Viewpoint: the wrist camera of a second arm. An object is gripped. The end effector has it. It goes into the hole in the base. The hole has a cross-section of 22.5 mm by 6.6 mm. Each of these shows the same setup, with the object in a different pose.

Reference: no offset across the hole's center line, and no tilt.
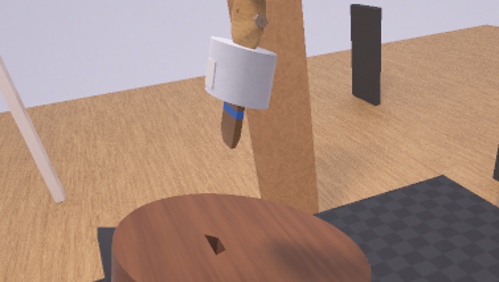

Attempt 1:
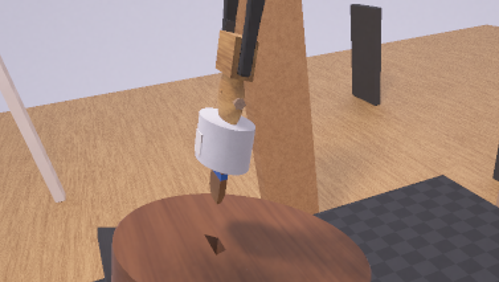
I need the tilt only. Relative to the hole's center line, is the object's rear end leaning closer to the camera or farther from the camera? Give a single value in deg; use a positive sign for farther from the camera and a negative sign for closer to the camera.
0
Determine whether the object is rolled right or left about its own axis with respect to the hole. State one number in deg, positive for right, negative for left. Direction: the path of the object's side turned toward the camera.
-2

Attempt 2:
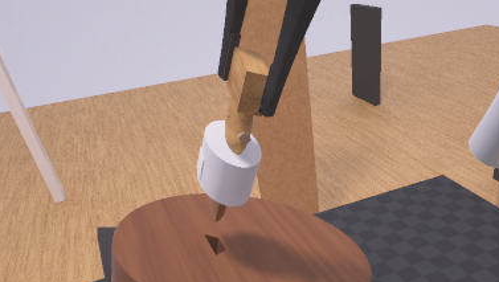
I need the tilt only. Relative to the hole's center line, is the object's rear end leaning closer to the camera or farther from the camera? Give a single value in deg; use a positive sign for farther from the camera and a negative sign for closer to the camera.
-12
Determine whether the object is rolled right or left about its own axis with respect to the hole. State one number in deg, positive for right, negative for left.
-6

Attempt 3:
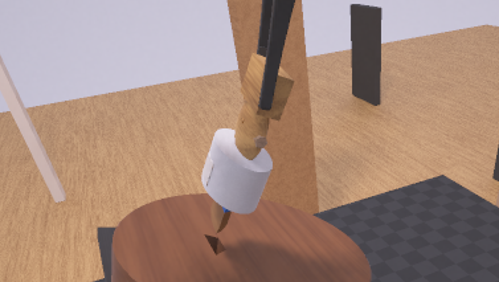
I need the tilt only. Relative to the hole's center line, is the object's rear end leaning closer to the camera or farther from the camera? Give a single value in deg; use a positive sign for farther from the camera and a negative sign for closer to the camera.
-6
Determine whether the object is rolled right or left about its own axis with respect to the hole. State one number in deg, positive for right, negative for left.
-3

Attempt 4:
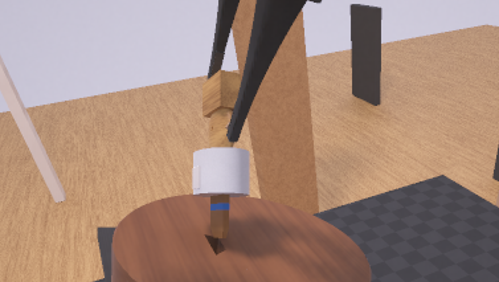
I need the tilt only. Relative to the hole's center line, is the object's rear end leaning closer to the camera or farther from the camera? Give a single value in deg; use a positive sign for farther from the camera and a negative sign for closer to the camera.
25
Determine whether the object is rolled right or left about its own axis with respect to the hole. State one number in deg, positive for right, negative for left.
2

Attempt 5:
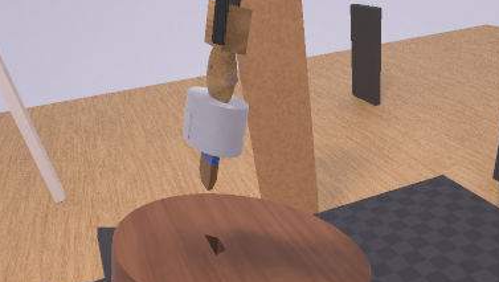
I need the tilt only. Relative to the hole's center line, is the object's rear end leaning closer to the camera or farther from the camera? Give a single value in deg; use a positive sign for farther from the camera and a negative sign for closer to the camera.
0
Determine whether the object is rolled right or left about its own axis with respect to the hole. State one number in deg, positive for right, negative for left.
0

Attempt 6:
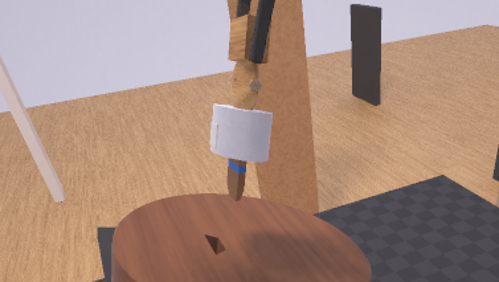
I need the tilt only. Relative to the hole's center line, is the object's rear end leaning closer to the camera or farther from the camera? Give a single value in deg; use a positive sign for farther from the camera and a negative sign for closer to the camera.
9
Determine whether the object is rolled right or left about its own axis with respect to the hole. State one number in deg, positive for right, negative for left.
-4

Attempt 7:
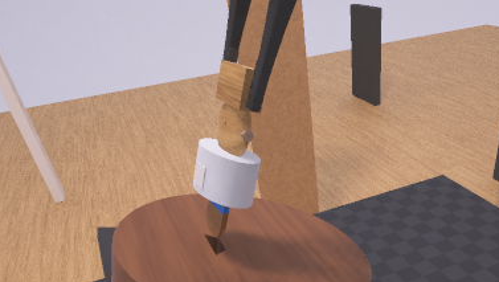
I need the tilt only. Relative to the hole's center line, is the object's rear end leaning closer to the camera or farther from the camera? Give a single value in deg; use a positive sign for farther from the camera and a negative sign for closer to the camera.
4
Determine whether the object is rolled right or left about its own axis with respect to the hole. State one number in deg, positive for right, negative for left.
5
